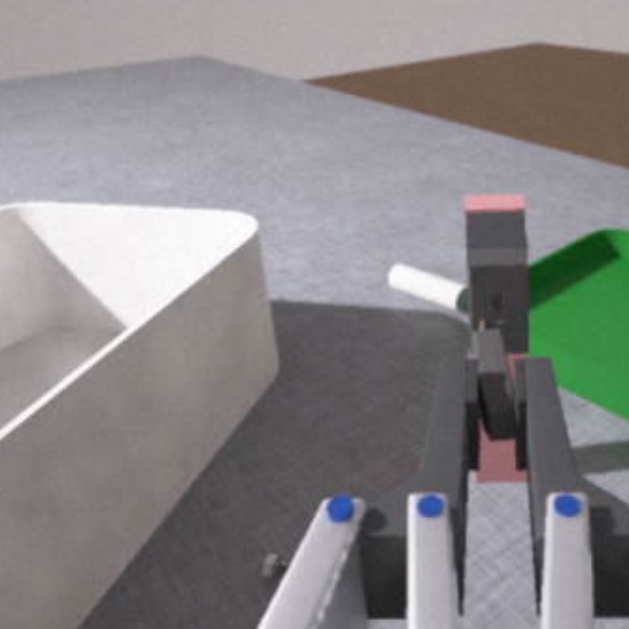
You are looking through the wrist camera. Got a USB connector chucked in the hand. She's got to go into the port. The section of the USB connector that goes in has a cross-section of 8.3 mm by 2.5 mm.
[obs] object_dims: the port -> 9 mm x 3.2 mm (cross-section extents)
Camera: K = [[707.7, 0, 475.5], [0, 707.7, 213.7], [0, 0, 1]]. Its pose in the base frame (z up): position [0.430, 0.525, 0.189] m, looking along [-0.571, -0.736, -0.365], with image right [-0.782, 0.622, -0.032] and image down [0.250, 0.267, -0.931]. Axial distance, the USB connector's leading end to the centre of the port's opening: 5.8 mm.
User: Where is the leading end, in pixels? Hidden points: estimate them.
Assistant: [484, 332]

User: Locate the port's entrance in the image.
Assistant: [498, 309]

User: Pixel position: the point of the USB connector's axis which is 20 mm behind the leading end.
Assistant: [492, 374]

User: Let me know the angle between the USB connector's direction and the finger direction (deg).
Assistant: 5.8

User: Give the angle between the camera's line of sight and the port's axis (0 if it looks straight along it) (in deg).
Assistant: 29.1

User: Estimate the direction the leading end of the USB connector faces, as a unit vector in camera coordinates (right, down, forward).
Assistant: [-0.08, -0.36, 0.93]

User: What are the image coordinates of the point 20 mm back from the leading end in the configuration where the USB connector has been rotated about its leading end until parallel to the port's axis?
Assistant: [485, 375]

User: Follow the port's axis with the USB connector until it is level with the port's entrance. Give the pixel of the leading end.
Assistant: [484, 321]

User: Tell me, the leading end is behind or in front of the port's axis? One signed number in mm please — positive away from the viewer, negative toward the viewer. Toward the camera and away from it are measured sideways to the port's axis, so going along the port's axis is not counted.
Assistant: +4

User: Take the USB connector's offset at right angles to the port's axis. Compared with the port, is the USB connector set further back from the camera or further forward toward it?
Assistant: Further back

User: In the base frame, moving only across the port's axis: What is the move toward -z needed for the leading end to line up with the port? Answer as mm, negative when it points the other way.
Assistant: -4

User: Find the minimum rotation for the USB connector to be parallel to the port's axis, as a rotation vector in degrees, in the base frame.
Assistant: [0, 0, -5]

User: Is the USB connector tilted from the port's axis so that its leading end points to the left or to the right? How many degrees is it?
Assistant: 4.8° left

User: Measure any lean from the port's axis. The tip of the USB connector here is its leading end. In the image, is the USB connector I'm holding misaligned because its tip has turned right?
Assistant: No

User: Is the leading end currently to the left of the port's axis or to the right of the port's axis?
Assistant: Left

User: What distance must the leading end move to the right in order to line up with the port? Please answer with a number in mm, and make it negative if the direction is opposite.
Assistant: +4

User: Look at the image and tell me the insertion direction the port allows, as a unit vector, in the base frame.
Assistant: [-0.63, -0.78, 0.00]
